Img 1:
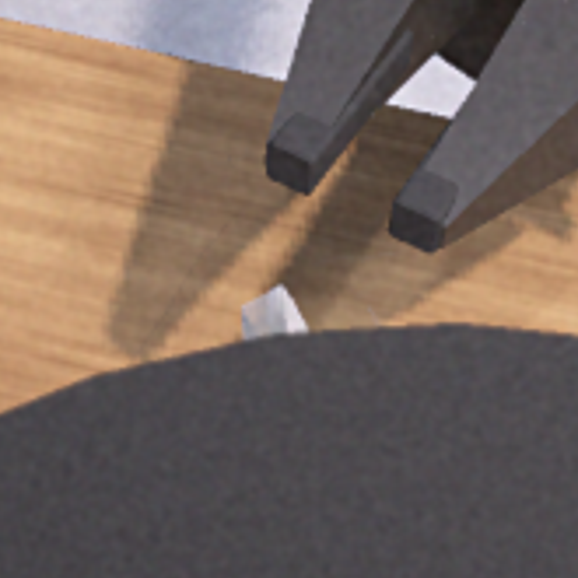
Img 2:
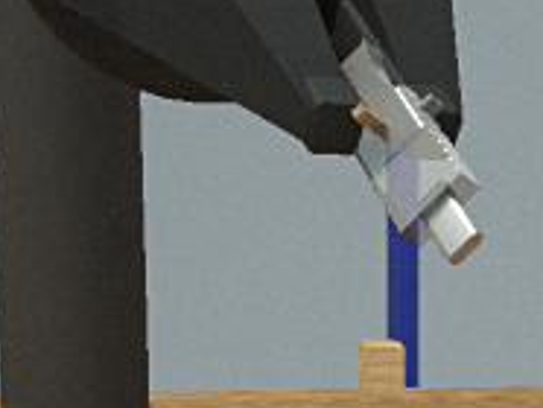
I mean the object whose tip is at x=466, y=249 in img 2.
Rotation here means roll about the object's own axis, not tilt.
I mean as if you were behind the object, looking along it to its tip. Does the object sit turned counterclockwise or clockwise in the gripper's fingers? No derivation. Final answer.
counterclockwise
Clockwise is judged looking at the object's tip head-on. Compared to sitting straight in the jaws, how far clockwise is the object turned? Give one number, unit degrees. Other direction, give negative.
31
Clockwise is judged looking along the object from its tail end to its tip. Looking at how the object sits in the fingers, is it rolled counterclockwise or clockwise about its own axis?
counterclockwise
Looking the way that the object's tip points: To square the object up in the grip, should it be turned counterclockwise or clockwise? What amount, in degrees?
31° clockwise
